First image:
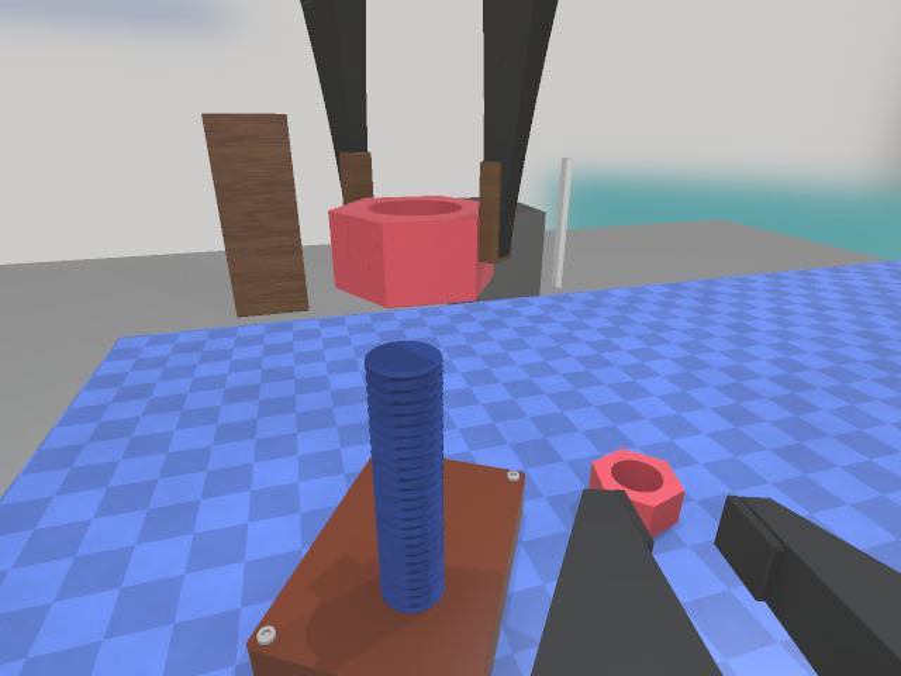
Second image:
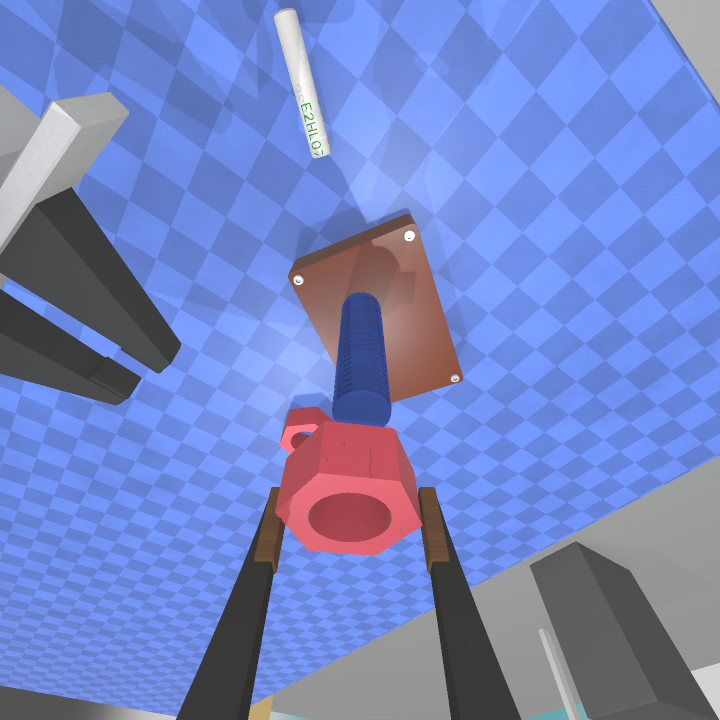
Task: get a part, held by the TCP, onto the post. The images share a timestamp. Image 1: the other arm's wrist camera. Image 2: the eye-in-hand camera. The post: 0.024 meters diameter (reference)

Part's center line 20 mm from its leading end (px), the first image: (415, 208)
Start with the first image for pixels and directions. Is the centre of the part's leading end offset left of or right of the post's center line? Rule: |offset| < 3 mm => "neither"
Right
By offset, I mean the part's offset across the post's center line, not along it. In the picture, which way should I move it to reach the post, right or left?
left
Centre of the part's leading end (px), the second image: (351, 464)
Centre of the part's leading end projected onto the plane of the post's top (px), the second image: (352, 419)
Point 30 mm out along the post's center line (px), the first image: (399, 255)
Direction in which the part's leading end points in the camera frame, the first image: [0.00, 0.92, 0.40]
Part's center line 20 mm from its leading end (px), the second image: (350, 517)
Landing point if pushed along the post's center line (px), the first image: (418, 355)
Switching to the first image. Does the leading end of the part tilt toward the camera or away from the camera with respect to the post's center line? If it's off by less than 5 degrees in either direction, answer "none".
none
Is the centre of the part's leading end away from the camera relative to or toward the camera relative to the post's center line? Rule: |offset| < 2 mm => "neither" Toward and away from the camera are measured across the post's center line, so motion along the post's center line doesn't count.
neither
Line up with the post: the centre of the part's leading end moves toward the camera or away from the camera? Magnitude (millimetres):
Away, 0.7 mm
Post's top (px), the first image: (403, 355)
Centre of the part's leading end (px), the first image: (416, 282)
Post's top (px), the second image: (361, 414)
